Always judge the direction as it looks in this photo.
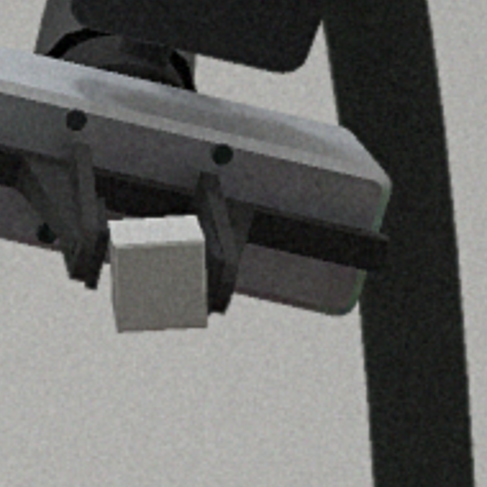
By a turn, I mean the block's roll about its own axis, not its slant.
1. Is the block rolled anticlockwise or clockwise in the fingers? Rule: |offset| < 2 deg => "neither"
Anticlockwise
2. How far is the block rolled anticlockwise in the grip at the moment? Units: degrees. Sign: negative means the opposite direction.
+17
